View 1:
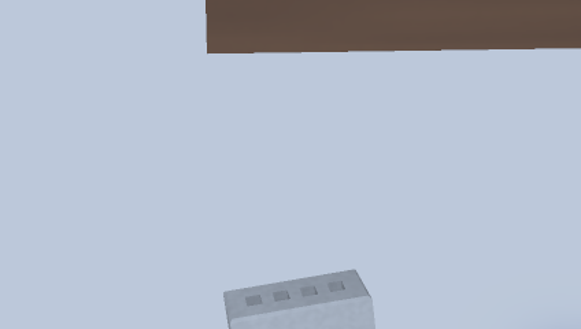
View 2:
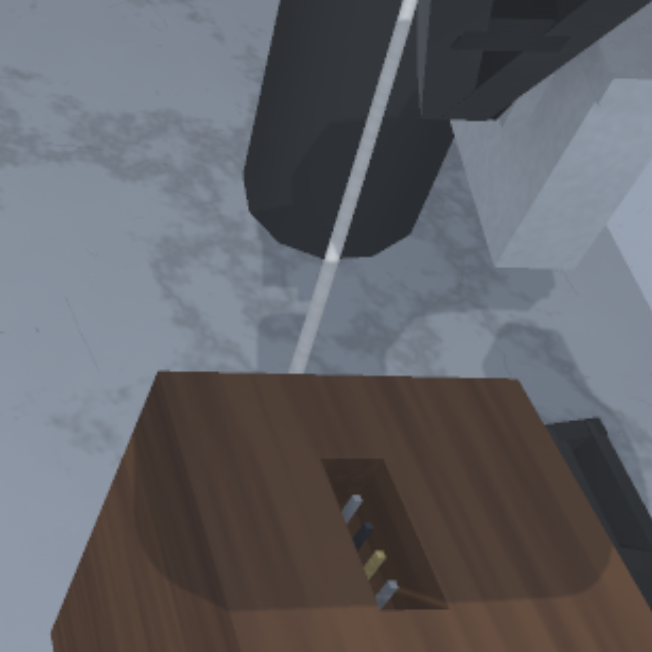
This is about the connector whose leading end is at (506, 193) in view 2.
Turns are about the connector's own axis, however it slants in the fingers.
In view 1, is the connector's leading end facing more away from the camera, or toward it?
Toward
